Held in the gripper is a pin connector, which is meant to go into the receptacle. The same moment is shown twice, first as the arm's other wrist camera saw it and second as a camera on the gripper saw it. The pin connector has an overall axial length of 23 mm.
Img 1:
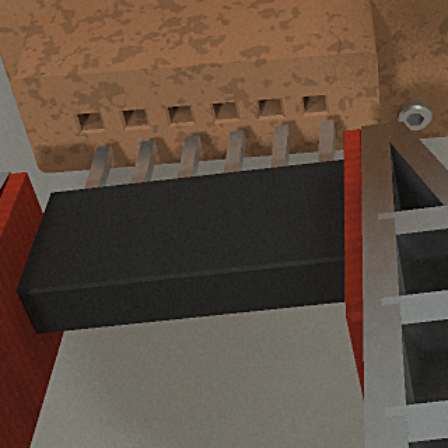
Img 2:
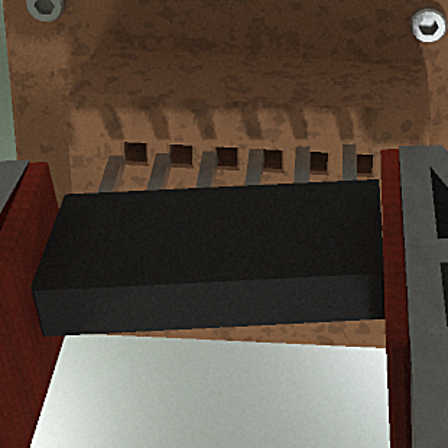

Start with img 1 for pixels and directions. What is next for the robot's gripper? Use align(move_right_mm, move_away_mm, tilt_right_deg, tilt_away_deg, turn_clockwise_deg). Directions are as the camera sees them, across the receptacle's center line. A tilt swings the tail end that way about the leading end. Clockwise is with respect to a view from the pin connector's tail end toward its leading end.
align(-1.7, -1.4, 4, 4, 5)
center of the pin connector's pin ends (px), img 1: x=215, y=138
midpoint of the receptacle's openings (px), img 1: x=202, y=114
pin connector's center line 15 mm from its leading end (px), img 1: x=199, y=236
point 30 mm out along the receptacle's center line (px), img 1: x=181, y=345
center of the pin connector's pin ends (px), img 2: x=233, y=155
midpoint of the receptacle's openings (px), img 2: x=248, y=159
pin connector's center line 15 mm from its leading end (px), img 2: x=220, y=247
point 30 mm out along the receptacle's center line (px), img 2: x=205, y=343
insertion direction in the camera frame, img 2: [0.00, -0.39, 0.92]
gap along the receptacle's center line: 2.2 mm
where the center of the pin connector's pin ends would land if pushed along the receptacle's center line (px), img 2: x=236, y=145
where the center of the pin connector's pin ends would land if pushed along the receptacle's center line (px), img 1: x=216, y=124
